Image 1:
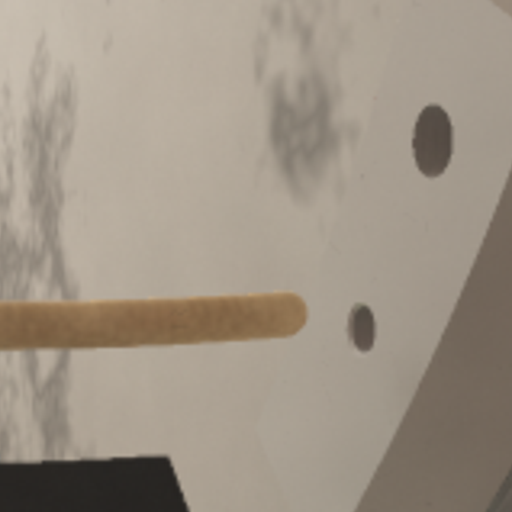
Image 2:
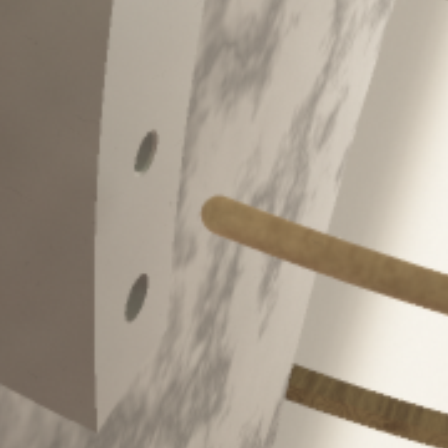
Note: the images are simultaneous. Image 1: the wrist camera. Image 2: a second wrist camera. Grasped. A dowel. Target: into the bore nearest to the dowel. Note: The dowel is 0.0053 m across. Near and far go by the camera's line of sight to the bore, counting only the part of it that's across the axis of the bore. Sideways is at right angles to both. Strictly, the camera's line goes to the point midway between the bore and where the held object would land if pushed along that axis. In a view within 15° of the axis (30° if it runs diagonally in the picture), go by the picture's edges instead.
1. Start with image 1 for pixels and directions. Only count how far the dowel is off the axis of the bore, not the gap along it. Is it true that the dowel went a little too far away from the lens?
No

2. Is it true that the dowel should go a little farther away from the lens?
Yes

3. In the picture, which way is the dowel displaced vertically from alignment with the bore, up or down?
Up

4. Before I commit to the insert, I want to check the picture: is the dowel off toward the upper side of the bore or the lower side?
It's off toward the upper side in the picture.

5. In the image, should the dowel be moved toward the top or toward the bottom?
Bottom
